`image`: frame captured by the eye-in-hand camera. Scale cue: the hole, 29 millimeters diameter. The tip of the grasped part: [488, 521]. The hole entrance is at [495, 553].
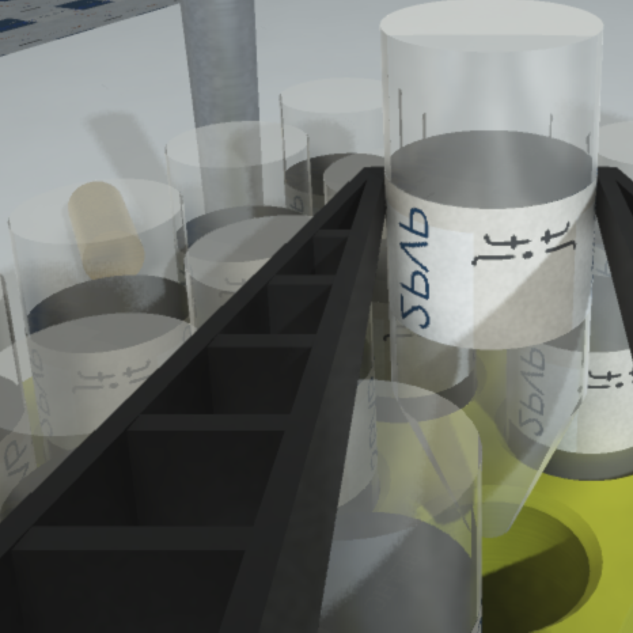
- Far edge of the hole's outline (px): [496, 492]
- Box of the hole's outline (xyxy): [402, 492, 590, 625]
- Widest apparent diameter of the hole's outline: 188 px
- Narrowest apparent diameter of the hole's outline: 133 px
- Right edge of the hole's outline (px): [589, 555]
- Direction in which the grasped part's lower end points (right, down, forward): [0.00, 0.94, 0.35]
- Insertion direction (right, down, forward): [0.00, 0.94, 0.33]
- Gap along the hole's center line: 5 mm
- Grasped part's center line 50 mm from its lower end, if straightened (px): [490, 223]
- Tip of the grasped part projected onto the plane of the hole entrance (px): [488, 546]
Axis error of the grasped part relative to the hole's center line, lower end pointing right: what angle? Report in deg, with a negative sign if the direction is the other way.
0.0
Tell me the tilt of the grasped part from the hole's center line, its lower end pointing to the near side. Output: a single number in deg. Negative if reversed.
-1.0
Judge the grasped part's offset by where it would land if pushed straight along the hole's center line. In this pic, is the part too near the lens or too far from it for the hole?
Too far
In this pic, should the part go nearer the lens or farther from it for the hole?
Nearer
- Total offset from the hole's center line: 2 mm
